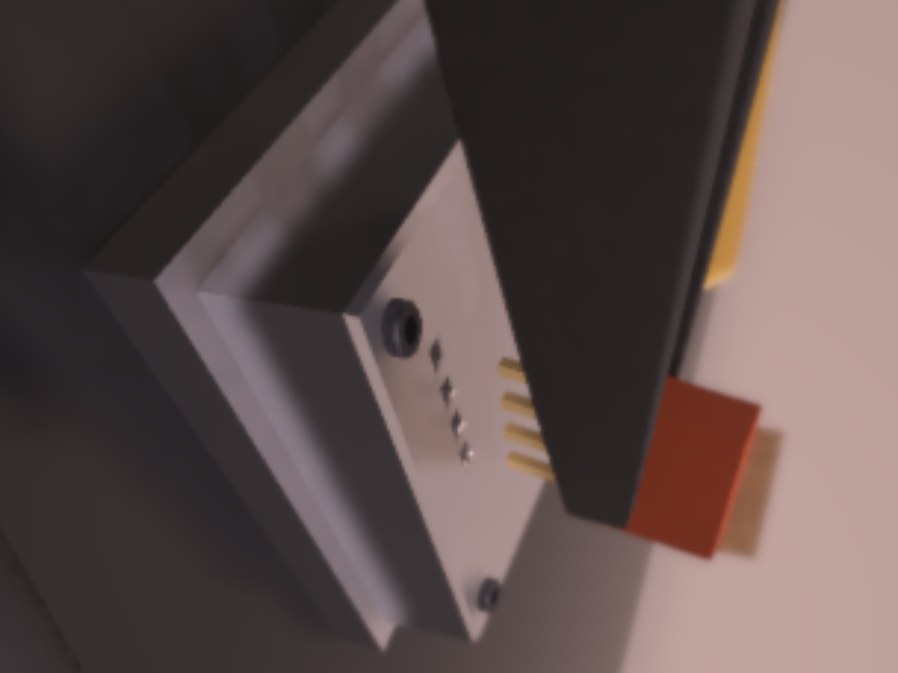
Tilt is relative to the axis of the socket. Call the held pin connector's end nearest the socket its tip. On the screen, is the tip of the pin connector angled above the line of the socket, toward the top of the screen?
Yes
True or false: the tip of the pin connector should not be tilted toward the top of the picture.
True
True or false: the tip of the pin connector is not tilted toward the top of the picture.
False
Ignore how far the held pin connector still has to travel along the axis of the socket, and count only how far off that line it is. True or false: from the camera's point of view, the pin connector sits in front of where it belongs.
False
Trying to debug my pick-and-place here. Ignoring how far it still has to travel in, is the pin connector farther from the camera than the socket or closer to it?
Farther
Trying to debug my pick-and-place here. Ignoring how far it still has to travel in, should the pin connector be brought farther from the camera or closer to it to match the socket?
Closer
